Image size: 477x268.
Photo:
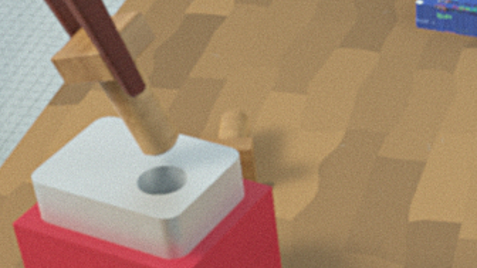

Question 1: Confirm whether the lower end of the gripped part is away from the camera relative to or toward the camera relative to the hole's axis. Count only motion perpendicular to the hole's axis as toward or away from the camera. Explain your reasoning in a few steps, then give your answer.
Lower end at (163, 146), hole at (162, 180)
Gap along the axis ≈ 5.5 mm
Pushed straight in, it lands at (165, 160)
Its miss has a component of 18.7 px away from the camera
Scale that way ≈ 1.66 px/mm
Offset = 18.7 / 1.66 = 11.3 mm
So: Away
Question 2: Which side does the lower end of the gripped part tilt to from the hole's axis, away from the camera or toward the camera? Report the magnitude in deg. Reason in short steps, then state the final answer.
Lower end at (163, 146)
10 mm back along its center line: (148, 122)
If it were straight, that would be at (158, 121)
The difference has a component of 1.9 px away from the camera
At about 1.6 px/mm, that's 1.9 / 1.6 = 1.2 mm
Its top leans asin(1.2 / 10) = 7° that way, so its lower end points toward the camera
So: Toward, 7°
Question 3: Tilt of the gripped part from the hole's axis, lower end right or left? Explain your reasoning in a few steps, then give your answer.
Lower end at (163, 146)
10 mm back along its center line: (148, 122)
If it were straight, that would be at (158, 121)
The difference has a component of 10.3 px left
At about 3.07 px/mm, that's 10.3 / 3.07 = 3.4 mm
Its top leans asin(3.4 / 10) = 20° that way, so its lower end points right
So: Right
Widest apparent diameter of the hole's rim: 52 px
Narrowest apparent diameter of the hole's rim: 29 px
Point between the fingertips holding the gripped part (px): (119, 79)
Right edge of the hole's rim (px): (188, 176)
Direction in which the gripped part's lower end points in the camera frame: [0.40, 0.72, 0.57]
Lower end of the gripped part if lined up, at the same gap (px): (159, 166)
